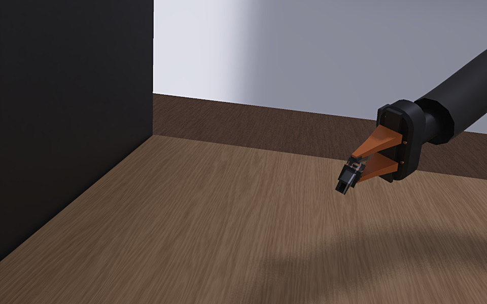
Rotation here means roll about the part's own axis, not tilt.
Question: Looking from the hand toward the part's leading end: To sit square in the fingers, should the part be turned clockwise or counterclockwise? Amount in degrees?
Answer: Clockwise, 17°
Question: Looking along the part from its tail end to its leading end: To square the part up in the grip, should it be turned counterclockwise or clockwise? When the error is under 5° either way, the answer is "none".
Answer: Clockwise
